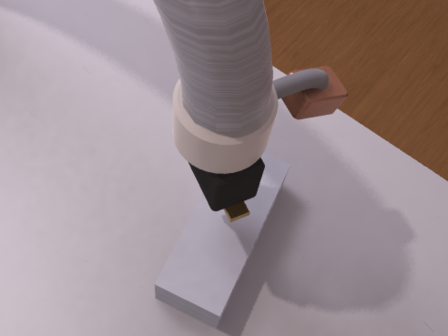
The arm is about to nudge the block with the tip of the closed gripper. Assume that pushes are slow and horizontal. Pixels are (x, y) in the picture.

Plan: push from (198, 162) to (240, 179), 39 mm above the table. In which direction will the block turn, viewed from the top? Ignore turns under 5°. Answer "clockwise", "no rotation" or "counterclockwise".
clockwise
